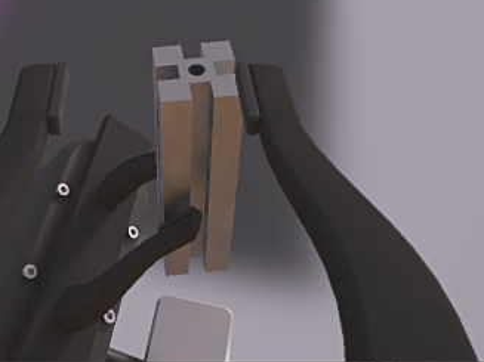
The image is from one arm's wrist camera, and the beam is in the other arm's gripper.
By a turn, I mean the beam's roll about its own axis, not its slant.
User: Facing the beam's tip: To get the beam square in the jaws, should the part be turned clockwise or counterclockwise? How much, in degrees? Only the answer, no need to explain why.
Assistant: 18° clockwise
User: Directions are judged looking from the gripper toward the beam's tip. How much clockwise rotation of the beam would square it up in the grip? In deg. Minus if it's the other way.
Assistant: -18
